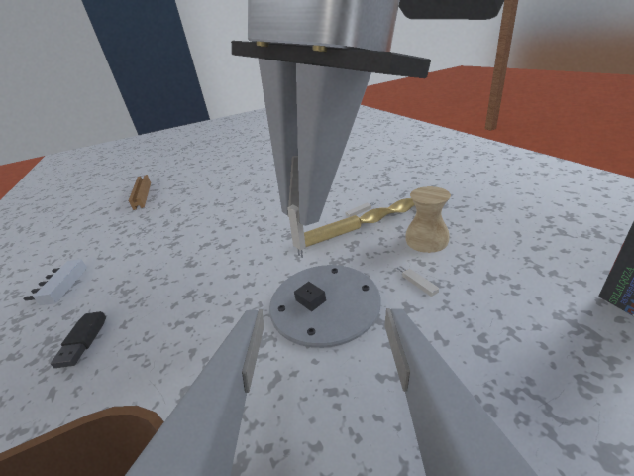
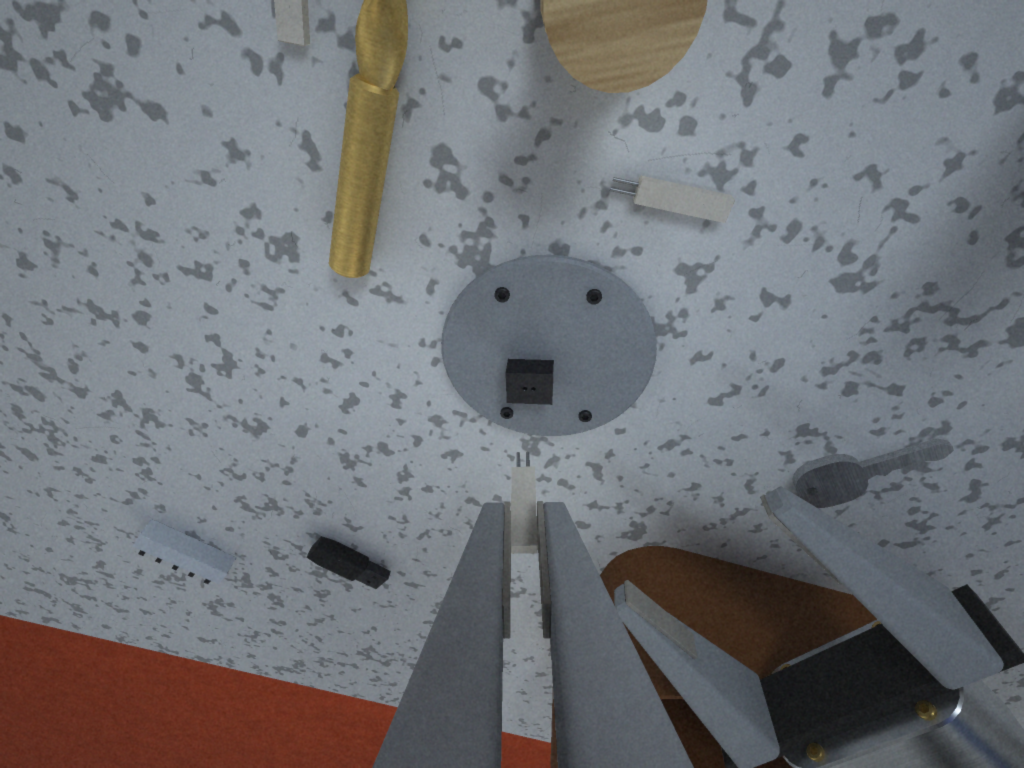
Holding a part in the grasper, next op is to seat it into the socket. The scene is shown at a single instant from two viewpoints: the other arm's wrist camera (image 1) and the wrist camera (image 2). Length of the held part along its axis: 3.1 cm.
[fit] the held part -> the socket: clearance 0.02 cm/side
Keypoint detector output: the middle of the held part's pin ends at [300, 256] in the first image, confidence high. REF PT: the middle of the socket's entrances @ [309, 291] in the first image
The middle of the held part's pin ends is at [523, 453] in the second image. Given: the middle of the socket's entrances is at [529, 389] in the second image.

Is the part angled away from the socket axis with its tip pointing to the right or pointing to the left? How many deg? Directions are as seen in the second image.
5 deg left
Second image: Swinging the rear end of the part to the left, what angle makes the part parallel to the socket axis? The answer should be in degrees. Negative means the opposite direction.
5
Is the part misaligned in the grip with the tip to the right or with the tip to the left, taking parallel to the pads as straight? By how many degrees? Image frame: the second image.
0 deg
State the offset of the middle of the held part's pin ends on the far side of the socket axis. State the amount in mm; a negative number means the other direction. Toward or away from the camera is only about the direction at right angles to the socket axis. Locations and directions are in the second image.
1
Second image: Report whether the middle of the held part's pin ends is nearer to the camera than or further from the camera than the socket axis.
Further
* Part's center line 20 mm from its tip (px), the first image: [296, 226]
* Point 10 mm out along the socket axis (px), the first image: [306, 278]
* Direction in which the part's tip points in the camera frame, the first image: [0.07, 0.80, 0.60]
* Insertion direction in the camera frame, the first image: [0.12, 0.83, 0.54]
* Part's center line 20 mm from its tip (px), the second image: [523, 511]
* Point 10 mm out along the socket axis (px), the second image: [527, 409]
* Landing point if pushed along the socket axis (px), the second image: [529, 392]
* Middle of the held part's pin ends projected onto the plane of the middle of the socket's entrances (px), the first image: [307, 292]
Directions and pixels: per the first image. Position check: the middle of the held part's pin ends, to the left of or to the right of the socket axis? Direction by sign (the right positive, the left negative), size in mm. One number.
-1
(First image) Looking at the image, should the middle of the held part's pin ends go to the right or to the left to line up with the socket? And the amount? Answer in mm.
1 mm right
